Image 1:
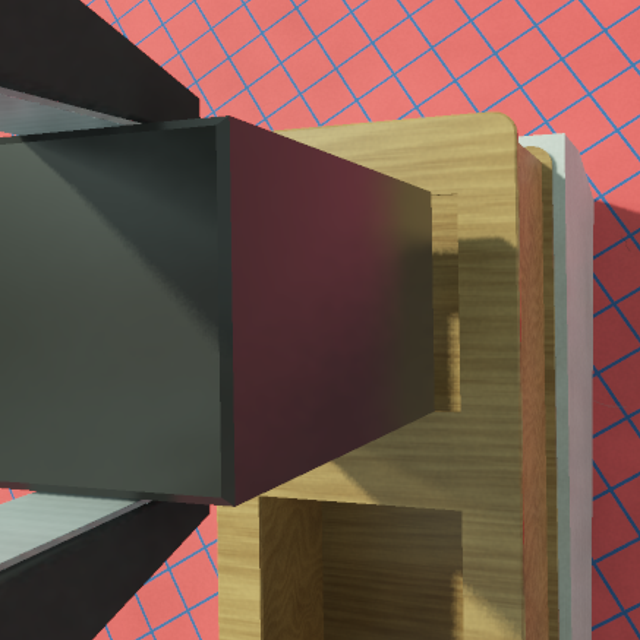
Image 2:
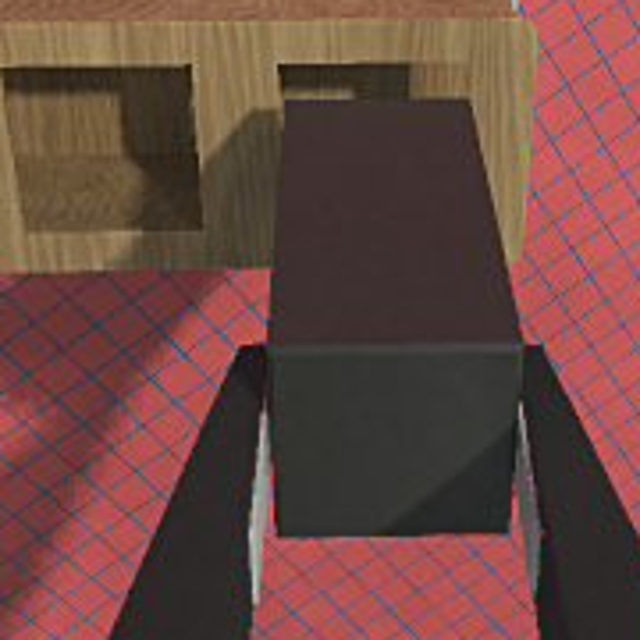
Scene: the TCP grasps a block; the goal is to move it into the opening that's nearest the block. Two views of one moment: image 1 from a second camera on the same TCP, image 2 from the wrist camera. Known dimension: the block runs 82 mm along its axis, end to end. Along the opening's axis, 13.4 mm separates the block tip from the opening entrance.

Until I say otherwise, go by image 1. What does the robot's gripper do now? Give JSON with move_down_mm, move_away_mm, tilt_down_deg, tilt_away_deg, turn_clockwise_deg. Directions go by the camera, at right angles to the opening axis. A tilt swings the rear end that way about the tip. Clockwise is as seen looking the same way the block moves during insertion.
{"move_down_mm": 0.4, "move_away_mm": 0.1, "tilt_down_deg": 0, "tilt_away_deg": 0, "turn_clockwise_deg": 0}
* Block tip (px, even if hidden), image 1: (329, 302)
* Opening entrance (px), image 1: (352, 304)
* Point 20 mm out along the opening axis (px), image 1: (316, 305)
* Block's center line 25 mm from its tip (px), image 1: (275, 304)
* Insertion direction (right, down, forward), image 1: [0.43, -0.01, 0.90]
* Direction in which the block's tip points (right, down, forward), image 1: [0.42, -0.01, 0.91]
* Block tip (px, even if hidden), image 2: (376, 179)
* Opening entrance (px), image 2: (372, 148)
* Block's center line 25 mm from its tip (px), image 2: (380, 244)
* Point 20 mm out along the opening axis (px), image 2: (375, 195)
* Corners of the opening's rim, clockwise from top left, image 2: (277, 63), (467, 61), (461, 227), (283, 229)
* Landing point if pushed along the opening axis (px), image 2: (374, 148)
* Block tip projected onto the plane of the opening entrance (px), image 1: (353, 301)

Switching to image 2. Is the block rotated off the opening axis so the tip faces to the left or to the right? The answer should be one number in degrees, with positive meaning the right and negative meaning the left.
0.0
